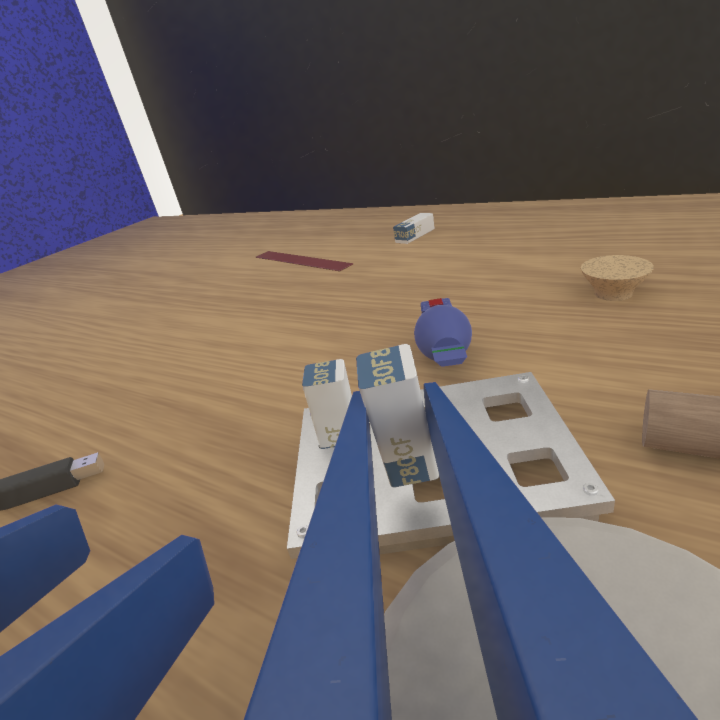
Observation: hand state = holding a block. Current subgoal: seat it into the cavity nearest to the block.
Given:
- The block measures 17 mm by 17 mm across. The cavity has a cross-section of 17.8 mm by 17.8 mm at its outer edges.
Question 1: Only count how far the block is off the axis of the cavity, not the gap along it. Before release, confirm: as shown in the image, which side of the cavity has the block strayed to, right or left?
Left

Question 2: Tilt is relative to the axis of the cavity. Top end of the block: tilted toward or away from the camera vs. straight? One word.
toward

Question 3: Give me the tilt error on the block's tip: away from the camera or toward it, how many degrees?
Away from the camera, 6.0°

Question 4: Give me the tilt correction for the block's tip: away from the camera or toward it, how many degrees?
Toward the camera, 6.0°

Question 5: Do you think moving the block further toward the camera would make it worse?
Yes

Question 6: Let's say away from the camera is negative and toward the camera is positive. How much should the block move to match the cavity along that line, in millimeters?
-4.3 mm

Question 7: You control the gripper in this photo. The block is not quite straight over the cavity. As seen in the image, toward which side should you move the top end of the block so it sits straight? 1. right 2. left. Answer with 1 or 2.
1

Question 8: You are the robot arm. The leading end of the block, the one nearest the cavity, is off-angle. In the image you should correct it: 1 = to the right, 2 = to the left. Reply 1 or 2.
2
